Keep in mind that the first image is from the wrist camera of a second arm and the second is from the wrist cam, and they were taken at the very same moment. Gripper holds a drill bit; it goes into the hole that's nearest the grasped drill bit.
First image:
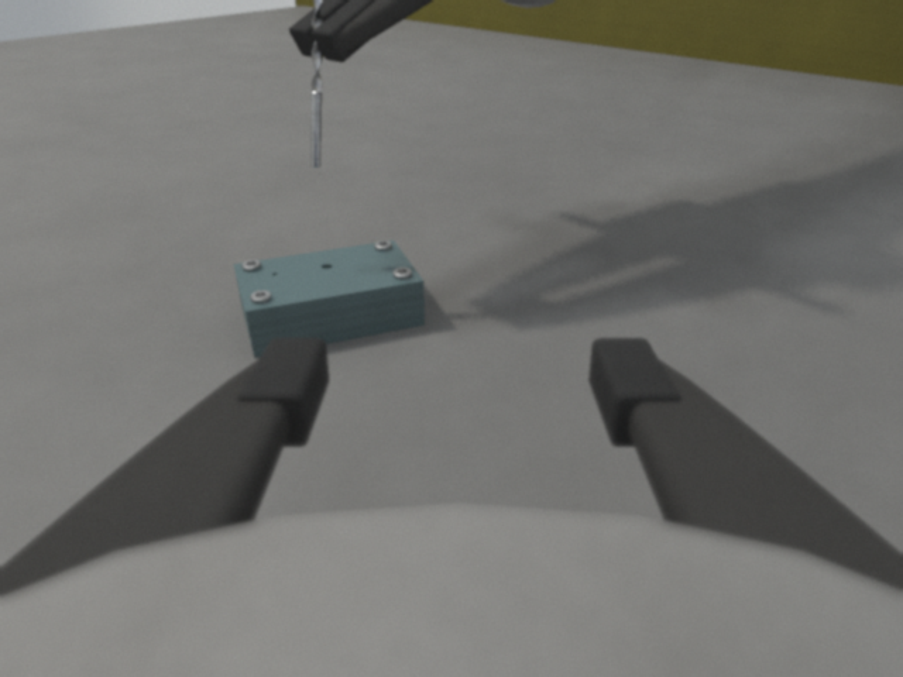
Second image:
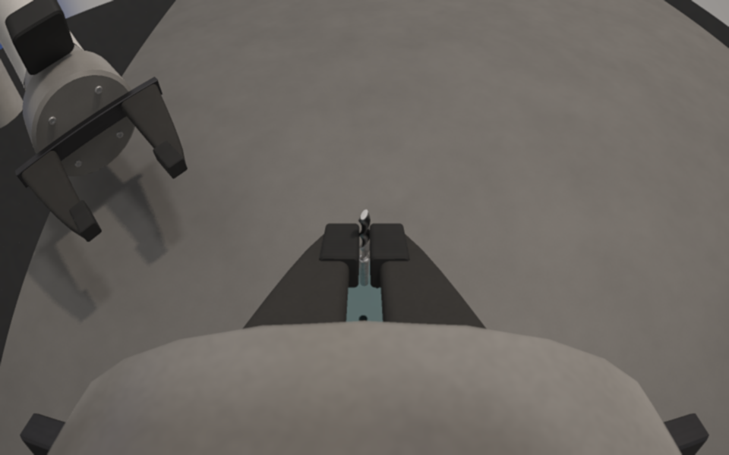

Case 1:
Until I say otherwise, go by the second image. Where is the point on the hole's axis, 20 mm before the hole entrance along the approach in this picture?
[360, 297]
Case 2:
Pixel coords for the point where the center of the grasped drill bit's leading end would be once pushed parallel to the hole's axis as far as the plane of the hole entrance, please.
[367, 320]
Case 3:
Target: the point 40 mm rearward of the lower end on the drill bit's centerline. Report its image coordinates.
[364, 231]
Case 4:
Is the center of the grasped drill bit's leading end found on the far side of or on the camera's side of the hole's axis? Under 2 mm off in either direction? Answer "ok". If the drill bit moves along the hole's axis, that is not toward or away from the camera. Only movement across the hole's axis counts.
ok
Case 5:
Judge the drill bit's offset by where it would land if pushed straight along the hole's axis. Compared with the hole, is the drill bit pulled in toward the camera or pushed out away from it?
Pulled in
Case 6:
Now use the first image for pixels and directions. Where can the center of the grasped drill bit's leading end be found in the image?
[315, 166]
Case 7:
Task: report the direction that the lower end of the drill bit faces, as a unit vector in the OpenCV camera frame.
[-0.10, 0.91, 0.41]
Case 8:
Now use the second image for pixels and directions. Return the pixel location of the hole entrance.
[363, 318]
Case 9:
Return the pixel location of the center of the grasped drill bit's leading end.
[364, 282]
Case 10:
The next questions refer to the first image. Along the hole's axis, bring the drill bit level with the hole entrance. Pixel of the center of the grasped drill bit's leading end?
[326, 263]
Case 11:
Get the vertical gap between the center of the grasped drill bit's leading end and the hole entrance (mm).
33.4 mm
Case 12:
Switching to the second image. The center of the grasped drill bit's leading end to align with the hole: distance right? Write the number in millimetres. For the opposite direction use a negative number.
-2.0
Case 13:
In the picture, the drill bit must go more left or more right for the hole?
More left
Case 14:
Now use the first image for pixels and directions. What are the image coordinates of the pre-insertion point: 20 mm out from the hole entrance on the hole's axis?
[320, 209]
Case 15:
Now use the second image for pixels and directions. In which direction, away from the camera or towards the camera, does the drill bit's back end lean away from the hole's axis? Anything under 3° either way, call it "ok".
Towards
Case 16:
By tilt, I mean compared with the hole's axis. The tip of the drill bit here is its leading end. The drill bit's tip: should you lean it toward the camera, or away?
toward
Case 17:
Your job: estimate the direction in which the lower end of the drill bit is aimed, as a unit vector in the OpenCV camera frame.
[0.00, 0.48, 0.88]
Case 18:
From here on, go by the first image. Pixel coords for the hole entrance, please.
[326, 266]
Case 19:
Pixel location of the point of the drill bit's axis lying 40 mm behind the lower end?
[317, 26]
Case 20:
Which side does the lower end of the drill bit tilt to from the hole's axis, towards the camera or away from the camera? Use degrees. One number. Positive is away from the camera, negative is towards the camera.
-7
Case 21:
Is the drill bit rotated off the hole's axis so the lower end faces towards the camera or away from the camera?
Towards
